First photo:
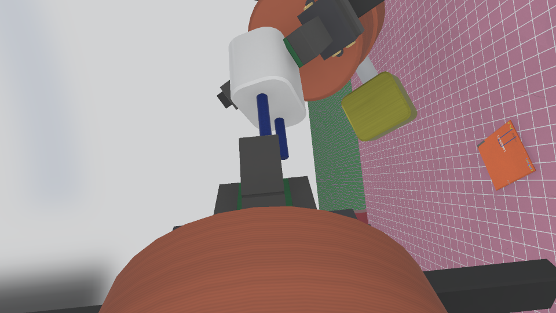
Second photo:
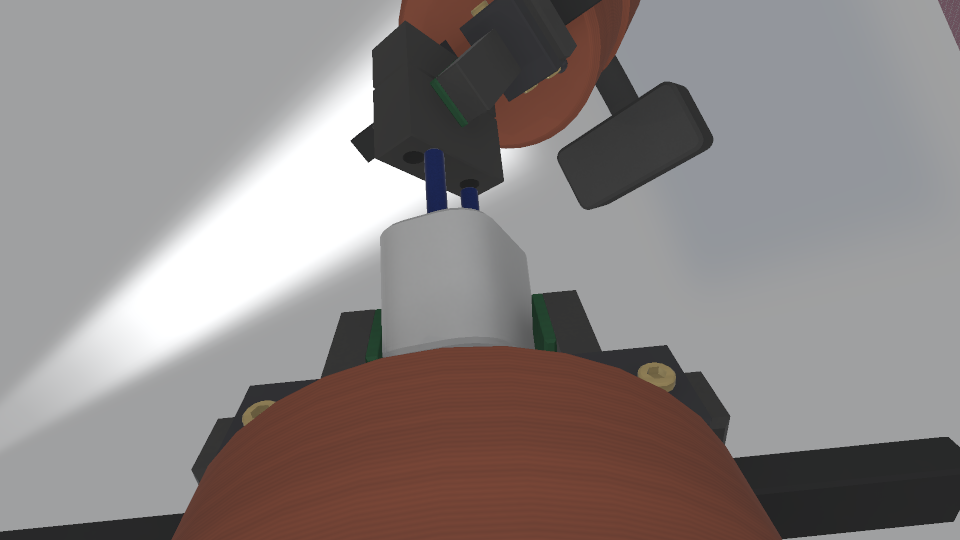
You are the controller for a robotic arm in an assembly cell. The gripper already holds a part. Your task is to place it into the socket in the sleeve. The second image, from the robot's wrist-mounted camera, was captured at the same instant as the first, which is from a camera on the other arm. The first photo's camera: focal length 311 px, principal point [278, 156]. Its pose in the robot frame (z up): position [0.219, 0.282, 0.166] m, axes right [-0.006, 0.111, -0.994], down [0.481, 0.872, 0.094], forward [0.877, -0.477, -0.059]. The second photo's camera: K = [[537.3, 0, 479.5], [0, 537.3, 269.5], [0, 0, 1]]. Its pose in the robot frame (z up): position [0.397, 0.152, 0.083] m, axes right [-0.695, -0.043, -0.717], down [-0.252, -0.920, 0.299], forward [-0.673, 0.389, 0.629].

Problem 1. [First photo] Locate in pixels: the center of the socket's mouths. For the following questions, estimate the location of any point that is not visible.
[261, 156]
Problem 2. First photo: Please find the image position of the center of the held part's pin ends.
[275, 149]
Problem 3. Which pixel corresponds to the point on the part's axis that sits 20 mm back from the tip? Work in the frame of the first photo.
[270, 106]
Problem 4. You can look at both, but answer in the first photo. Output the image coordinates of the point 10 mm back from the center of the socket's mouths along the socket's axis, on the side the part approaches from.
[259, 133]
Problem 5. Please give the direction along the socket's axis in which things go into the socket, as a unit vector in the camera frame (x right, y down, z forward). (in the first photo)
[0.09, 0.90, -0.43]
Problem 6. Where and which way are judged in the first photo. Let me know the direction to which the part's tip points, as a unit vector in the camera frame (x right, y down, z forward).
[0.10, 0.90, -0.43]
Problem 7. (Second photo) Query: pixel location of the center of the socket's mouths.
[443, 171]
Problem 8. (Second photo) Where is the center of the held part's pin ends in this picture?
[452, 172]
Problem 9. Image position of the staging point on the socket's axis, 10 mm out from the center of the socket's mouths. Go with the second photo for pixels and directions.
[445, 207]
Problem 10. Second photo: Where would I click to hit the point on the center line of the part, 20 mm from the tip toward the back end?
[458, 251]
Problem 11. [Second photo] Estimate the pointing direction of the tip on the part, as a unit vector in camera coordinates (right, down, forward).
[-0.08, -0.93, 0.36]
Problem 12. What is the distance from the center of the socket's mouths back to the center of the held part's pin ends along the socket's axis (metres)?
0.004
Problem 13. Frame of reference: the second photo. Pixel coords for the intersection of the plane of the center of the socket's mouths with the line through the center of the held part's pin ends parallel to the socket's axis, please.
[451, 158]
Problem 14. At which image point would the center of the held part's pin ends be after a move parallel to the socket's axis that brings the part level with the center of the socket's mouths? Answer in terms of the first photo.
[276, 158]
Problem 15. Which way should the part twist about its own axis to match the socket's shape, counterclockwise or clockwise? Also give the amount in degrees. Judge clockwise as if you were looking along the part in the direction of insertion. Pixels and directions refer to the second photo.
19° counterclockwise
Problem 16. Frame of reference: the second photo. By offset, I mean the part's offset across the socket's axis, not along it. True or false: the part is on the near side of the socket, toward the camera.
True
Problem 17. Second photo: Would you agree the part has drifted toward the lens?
Yes
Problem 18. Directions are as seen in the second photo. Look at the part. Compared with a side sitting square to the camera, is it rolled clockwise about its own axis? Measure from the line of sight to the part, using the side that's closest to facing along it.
No
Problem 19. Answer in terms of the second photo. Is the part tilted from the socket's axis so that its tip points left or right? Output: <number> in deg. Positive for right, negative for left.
0
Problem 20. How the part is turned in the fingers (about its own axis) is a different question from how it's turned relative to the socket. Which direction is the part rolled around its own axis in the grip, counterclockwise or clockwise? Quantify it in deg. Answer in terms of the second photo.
21° counterclockwise
